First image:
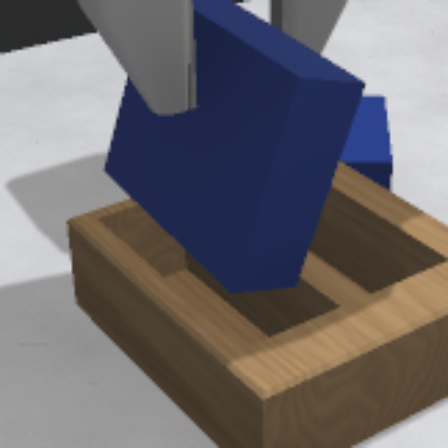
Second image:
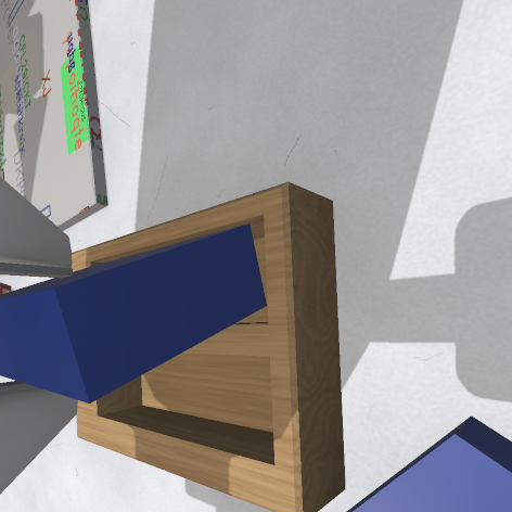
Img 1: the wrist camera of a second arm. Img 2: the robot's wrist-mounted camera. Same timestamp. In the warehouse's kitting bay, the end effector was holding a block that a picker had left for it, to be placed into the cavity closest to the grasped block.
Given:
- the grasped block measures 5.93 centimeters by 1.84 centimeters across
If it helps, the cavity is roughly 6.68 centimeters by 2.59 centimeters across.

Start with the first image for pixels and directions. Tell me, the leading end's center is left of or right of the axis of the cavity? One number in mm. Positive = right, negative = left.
-4

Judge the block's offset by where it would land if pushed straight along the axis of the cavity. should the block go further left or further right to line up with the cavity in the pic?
further right

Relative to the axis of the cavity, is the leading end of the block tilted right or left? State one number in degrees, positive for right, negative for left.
-16.7

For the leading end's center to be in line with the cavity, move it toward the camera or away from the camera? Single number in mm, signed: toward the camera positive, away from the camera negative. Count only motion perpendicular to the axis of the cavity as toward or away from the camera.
5

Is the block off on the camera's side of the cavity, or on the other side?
the other side

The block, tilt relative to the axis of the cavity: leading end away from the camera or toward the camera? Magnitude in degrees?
toward, 5.2°

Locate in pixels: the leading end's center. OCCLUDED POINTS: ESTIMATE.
[193, 225]

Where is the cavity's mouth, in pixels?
[210, 259]

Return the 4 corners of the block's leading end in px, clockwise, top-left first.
[103, 171], [163, 170], [295, 287], [231, 293]

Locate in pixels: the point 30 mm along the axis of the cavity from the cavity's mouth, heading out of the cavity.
[206, 146]

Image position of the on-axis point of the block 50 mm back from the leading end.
[252, 29]

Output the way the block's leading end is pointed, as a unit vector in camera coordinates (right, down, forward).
[-0.30, 0.86, 0.40]

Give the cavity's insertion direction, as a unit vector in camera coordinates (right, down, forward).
[-0.02, 0.85, 0.53]

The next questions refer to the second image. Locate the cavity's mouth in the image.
[158, 285]

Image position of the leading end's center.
[160, 281]

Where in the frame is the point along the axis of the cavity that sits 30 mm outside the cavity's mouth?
[81, 281]

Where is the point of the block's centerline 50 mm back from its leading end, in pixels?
[2, 341]

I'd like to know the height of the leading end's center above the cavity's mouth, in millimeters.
6 mm

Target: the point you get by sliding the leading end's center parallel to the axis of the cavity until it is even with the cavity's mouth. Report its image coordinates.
[175, 281]

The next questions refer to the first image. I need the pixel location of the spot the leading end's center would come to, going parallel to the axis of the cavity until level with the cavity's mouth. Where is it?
[194, 248]
